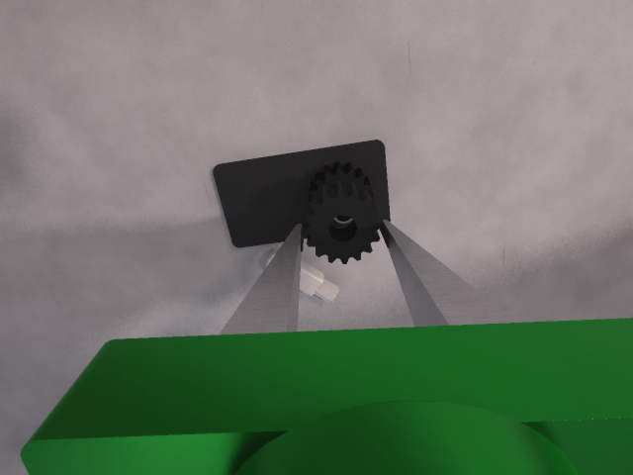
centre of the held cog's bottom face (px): x=340, y=216
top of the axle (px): x=343, y=213
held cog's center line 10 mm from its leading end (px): x=341, y=223
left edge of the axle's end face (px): x=335, y=214
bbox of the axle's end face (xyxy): [335, 205, 352, 221]
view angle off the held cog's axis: 20 degrees
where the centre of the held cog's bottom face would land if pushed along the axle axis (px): x=340, y=214
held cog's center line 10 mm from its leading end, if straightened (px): x=341, y=223

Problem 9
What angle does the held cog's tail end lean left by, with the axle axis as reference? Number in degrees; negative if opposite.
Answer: 0

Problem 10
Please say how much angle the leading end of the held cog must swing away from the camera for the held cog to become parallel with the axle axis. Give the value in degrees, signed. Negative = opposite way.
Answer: -2
